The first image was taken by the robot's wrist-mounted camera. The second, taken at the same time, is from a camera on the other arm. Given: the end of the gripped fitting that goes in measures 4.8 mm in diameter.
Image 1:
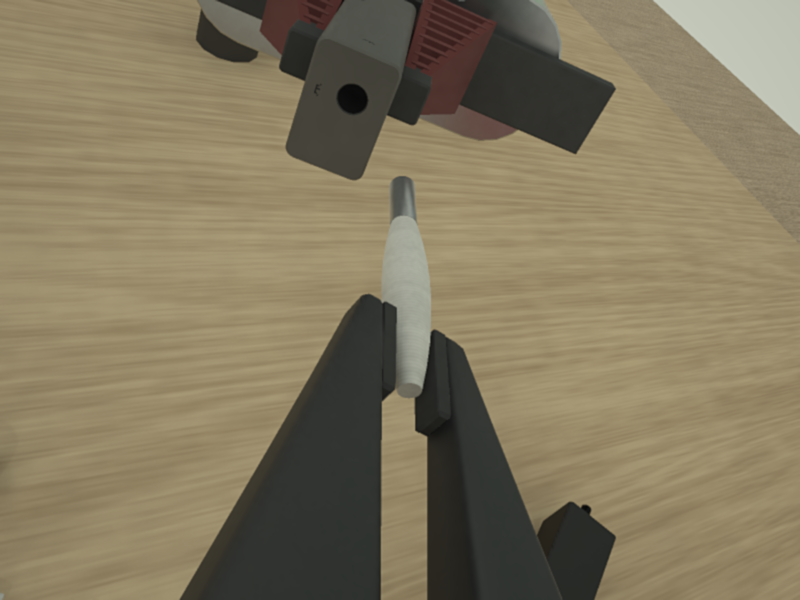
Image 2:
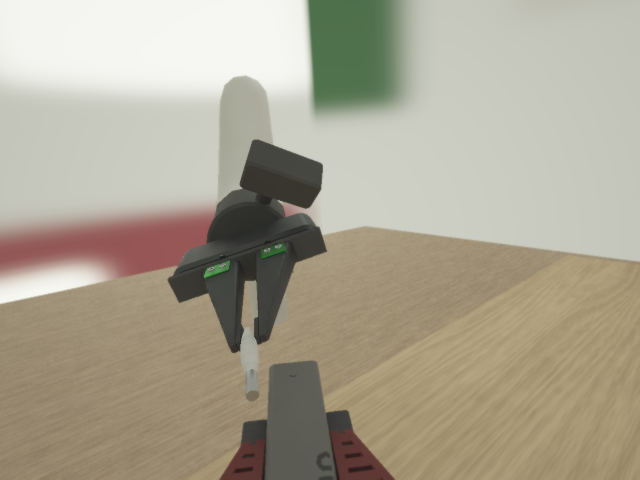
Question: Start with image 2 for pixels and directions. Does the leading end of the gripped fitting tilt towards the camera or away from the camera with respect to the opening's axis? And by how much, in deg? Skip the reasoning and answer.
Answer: towards, 6°
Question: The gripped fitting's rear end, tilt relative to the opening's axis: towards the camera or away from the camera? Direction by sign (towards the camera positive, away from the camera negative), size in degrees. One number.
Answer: -6
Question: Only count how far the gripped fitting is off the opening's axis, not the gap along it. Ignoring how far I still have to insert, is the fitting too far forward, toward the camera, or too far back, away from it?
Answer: It's too far back.
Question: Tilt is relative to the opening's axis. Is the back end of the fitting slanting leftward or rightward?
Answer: It slants leftward.
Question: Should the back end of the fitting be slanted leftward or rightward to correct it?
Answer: It should be slanted rightward.
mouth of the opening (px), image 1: [352, 99]
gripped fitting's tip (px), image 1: [402, 186]
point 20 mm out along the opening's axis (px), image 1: [335, 143]
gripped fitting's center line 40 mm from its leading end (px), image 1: [407, 349]
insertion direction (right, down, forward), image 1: [0.07, -0.59, 0.80]
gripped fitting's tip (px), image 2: [252, 395]
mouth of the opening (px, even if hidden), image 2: [291, 383]
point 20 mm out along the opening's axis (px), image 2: [289, 344]
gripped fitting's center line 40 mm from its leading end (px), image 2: [248, 337]
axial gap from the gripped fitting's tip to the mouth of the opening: 6.0 mm
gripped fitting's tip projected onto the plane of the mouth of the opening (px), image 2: [251, 409]
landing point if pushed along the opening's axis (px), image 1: [404, 172]
